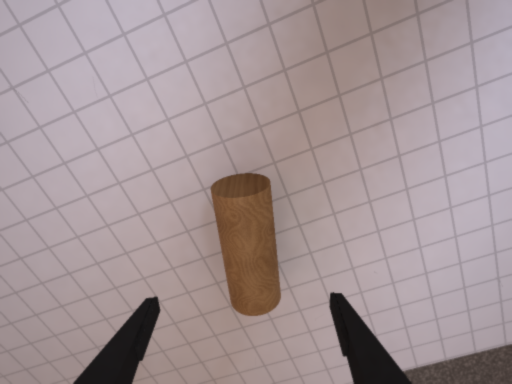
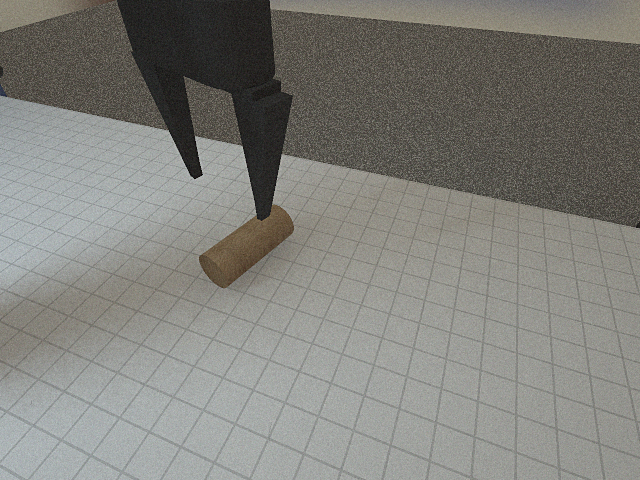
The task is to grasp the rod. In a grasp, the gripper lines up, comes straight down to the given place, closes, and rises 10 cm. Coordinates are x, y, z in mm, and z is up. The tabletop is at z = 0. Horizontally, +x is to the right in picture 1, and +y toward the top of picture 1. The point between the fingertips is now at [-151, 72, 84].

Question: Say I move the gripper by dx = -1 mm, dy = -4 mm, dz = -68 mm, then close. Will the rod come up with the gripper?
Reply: Yes.

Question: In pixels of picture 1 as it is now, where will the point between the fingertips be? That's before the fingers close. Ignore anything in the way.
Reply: [246, 233]

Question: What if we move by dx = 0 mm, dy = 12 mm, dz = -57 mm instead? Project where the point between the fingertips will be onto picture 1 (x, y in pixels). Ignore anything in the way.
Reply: [247, 221]

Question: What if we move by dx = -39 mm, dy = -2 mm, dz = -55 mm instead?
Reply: [186, 241]

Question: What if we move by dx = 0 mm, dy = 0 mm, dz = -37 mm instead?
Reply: [246, 255]

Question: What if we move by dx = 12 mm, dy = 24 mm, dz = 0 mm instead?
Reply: [270, 261]
